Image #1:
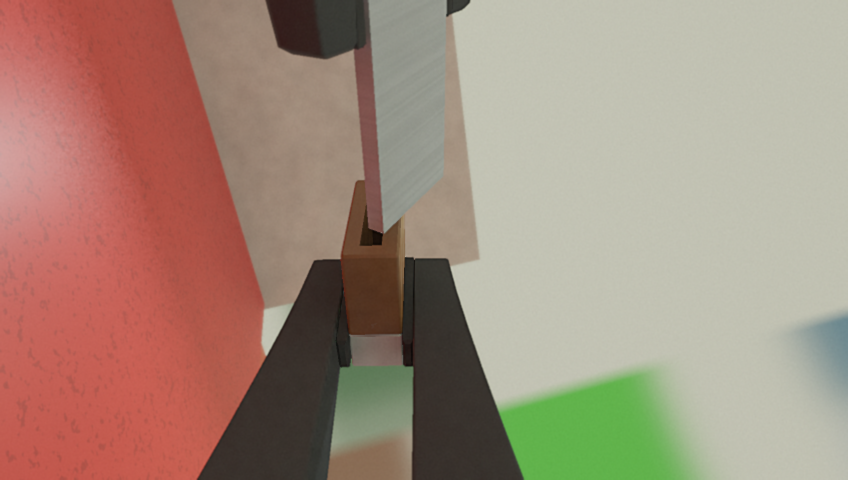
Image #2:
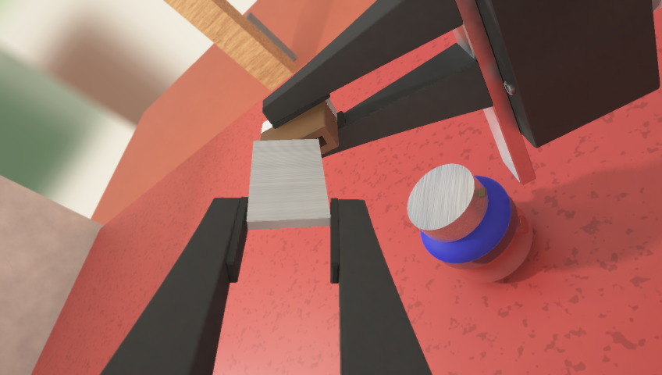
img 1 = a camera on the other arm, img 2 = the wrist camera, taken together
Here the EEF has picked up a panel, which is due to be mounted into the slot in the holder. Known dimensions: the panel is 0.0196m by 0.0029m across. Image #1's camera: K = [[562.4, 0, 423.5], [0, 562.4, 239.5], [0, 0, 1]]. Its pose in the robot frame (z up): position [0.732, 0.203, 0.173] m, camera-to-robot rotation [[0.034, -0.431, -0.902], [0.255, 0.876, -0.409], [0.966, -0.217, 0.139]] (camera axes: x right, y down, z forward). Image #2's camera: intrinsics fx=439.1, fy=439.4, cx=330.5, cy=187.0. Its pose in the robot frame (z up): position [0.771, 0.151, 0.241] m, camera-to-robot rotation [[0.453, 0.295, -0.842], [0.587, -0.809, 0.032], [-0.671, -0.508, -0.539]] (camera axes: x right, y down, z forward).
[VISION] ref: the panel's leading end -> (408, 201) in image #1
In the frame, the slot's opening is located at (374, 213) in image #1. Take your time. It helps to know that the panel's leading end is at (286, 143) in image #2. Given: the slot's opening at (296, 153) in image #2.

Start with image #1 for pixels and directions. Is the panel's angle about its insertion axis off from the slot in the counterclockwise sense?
No.
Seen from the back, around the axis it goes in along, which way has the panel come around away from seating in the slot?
Clockwise
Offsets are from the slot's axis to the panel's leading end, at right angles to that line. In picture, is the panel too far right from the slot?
Yes
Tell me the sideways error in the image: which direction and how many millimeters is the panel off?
Right, 5.8 mm
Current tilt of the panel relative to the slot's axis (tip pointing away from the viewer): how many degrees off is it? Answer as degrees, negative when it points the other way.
5.0
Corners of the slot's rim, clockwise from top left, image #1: (369, 185), (387, 185), (381, 245), (359, 245)
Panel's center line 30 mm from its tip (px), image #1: (403, 19)
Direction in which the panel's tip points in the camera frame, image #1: [0.01, 0.78, 0.62]
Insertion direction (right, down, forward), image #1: [0.01, 0.84, 0.55]
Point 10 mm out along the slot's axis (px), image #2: (295, 172)
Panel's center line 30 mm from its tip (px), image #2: (288, 203)
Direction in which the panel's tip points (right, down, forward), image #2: [-0.10, -0.58, 0.81]
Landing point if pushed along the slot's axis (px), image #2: (286, 139)
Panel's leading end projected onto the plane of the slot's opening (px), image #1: (408, 212)
